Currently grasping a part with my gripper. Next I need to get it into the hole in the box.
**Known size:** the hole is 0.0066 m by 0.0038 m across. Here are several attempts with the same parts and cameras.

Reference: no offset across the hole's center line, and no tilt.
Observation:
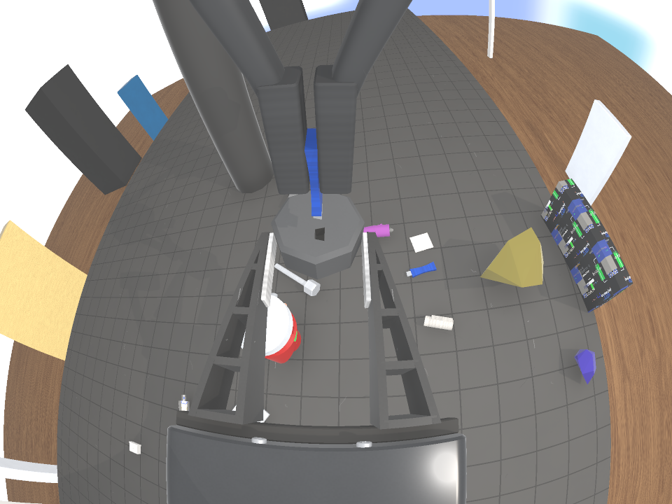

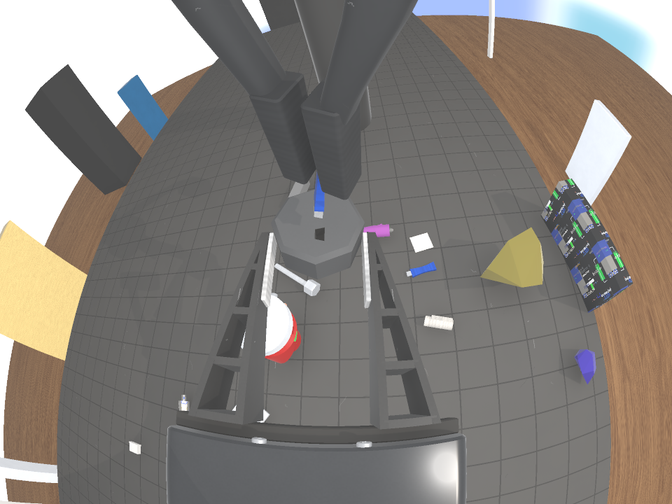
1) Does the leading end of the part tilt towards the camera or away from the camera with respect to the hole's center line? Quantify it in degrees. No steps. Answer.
Towards, 12°

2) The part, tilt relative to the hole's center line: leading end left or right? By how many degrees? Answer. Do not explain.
Left, 7°

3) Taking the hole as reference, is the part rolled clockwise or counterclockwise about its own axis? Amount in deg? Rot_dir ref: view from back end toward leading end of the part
Counterclockwise, 3°
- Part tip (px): [318, 213]

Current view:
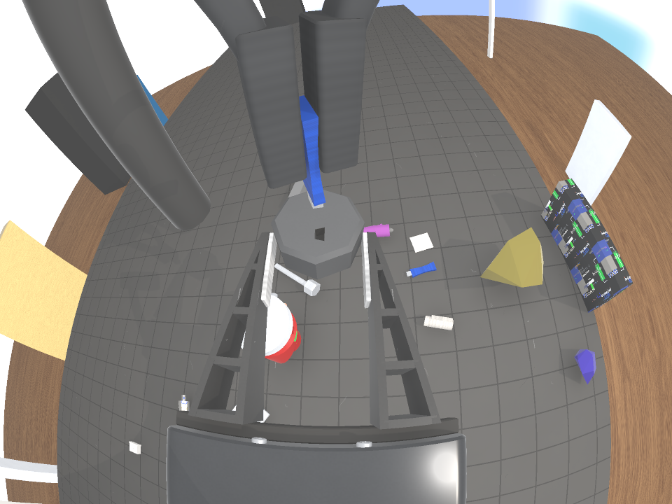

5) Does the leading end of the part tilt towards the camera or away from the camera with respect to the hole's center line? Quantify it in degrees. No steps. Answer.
Away, 3°

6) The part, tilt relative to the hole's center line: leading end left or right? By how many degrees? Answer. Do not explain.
Right, 2°

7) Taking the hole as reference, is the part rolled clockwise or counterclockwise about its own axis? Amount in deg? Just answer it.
Counterclockwise, 22°
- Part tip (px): [315, 202]

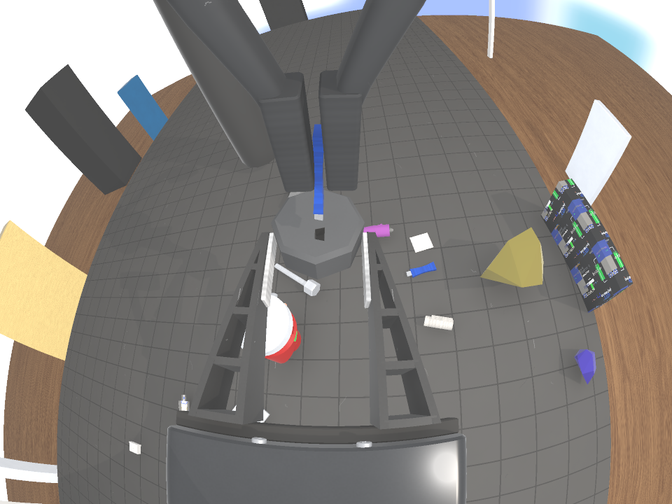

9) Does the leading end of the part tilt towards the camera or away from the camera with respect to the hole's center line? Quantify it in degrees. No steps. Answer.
Towards, 11°

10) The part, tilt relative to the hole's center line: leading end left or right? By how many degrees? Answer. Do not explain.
Left, 3°

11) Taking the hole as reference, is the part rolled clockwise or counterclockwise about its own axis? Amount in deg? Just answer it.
0°

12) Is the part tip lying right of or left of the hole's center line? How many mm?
0 mm
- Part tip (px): [318, 215]

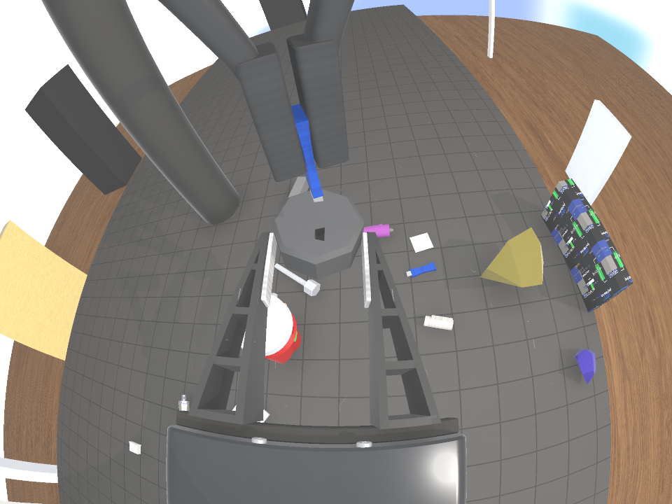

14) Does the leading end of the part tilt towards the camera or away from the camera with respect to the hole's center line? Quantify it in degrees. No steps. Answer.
Towards, 1°

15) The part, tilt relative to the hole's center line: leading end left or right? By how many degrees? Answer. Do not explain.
Right, 6°

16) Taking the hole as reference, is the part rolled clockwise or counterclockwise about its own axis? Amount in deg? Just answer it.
Counterclockwise, 18°

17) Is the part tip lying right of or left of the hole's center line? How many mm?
0 mm
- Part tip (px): [316, 196]

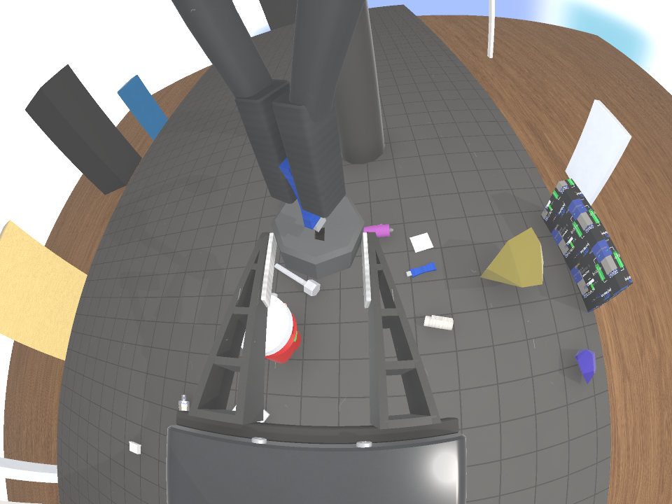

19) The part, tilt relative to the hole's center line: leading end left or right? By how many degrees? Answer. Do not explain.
Right, 9°

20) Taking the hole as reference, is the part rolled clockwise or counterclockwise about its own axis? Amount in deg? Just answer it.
Clockwise, 29°
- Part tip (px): [318, 225]

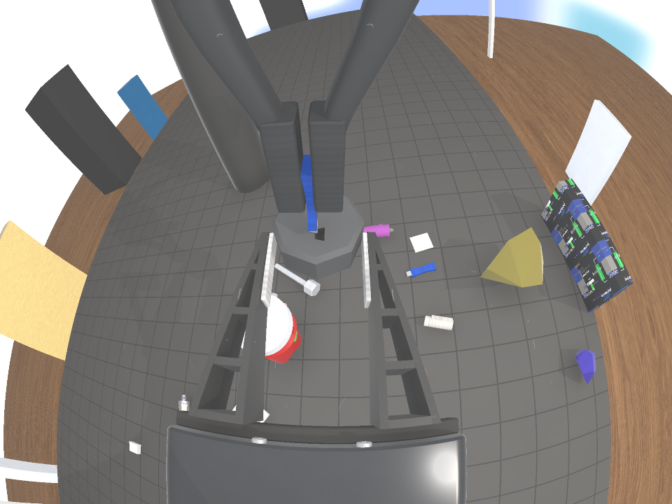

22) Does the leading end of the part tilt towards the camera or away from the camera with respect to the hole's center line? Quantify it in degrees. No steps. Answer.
0°

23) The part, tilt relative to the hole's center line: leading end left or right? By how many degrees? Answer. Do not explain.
0°

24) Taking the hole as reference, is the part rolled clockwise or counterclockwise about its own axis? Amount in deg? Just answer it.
0°

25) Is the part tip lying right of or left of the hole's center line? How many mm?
Left, 2 mm
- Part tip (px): [313, 227]

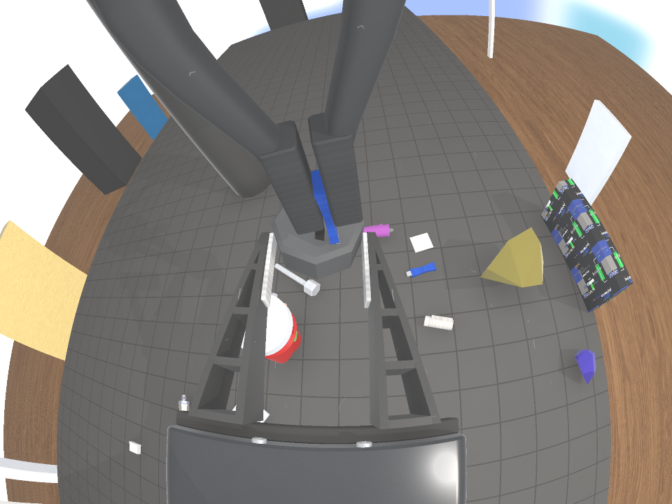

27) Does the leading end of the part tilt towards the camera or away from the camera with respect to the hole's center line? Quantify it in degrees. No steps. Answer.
Away, 3°

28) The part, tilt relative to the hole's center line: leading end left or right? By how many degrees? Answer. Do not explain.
Right, 8°

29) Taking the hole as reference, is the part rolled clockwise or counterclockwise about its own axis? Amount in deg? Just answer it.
Counterclockwise, 8°

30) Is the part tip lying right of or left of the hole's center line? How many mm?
Right, 6 mm
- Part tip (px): [335, 238]
